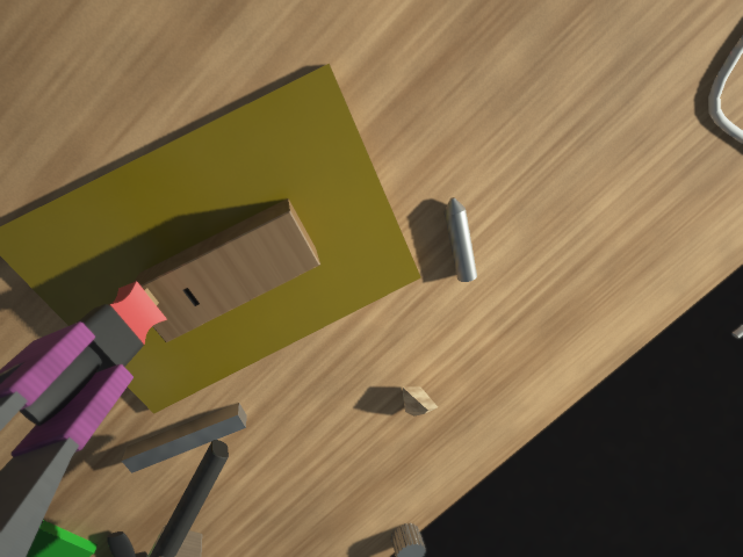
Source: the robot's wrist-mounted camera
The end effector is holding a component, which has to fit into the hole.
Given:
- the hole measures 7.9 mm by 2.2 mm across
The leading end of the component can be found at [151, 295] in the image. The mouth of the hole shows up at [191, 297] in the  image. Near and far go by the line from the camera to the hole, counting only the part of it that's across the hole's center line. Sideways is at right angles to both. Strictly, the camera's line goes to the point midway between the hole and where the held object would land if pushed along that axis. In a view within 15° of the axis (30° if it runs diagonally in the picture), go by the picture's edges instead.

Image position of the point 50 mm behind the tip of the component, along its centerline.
[43, 401]
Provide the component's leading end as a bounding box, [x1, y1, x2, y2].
[144, 287, 159, 303]
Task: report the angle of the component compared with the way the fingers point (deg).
6°
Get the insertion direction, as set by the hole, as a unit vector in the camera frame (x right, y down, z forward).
[-0.22, -0.39, 0.89]
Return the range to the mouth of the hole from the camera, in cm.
16.7 cm
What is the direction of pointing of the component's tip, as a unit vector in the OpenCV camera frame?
[0.11, -0.51, 0.85]
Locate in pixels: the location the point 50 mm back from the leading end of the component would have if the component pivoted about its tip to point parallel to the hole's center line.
[101, 380]
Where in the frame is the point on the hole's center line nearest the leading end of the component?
[191, 297]
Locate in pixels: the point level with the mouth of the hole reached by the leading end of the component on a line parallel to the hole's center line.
[152, 295]
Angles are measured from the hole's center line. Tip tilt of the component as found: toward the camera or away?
As found, the tip is tilted 16° toward the camera.
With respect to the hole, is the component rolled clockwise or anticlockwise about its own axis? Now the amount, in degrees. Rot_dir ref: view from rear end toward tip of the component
0°
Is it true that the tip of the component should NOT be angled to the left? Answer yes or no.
no
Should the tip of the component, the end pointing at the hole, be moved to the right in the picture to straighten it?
No
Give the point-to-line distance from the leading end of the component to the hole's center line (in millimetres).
13.2 mm
